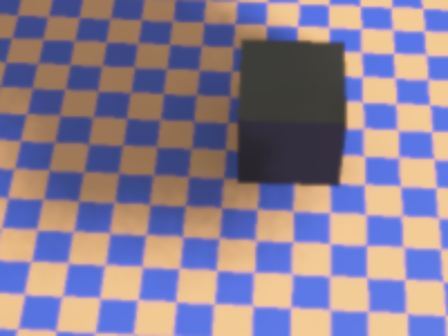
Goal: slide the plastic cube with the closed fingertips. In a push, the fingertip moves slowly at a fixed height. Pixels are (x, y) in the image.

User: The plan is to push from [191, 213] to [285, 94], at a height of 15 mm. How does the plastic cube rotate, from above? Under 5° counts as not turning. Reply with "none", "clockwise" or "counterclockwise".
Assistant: clockwise
